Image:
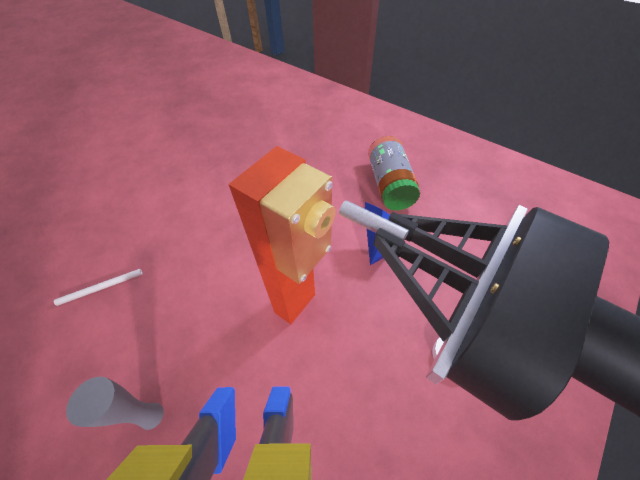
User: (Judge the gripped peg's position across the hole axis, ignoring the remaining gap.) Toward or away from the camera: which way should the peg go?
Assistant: Away from the camera

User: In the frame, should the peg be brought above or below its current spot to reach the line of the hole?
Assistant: Below
